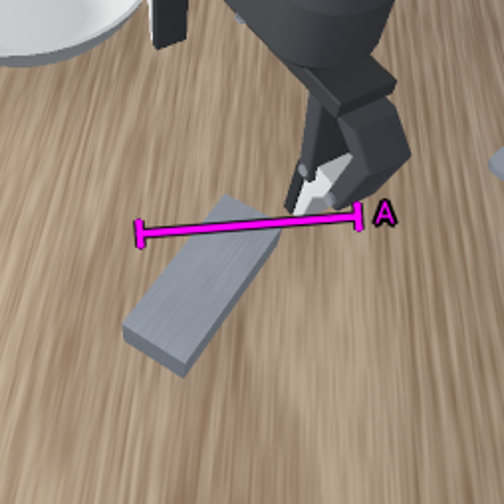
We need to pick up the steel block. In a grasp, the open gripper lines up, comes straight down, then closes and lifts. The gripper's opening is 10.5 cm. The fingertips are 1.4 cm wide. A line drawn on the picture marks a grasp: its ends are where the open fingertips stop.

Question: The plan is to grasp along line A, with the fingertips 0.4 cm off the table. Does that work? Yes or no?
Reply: No
